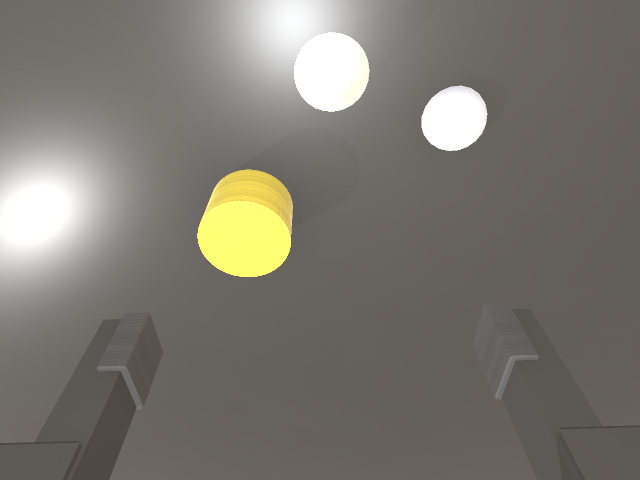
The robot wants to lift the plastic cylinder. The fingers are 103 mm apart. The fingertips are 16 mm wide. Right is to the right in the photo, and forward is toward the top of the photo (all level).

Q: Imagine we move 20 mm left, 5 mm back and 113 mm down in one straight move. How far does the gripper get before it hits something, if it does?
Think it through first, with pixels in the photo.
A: Path of the gripper's tip: (318, 329) to (279, 184)
Height above the table: 139 mm to 26 mm
Nothing is in the way.
Answer: All the way
